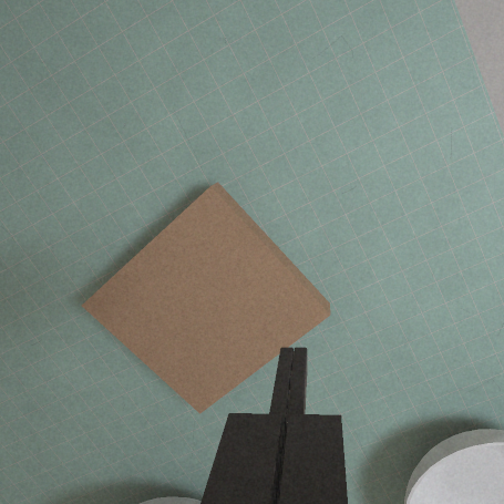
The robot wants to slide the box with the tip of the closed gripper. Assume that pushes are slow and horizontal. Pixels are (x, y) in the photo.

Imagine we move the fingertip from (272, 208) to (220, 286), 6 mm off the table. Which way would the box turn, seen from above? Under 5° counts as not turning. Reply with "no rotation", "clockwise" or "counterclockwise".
no rotation
